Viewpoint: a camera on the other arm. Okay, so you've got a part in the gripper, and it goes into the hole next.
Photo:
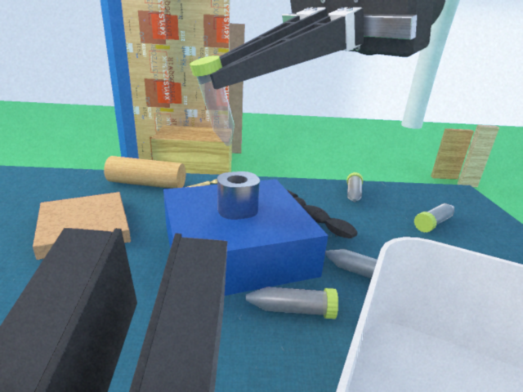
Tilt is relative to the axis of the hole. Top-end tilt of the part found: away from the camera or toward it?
The top end is tilted 7° toward the camera.
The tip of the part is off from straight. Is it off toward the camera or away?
away
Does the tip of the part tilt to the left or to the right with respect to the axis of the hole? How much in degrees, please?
15° right
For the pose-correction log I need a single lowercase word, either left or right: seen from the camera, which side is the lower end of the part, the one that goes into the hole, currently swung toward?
right
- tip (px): (228, 144)
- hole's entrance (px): (237, 179)
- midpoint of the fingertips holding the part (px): (205, 79)
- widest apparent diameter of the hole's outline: 21 px
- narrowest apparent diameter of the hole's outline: 8 px
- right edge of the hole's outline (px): (247, 179)
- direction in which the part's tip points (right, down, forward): [0.20, 0.81, 0.55]
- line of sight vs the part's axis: 66°
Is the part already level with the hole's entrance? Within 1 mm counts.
no
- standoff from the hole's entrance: 30 mm
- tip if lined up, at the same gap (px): (238, 143)
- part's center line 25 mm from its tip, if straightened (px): (229, 111)
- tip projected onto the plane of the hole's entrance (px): (228, 181)
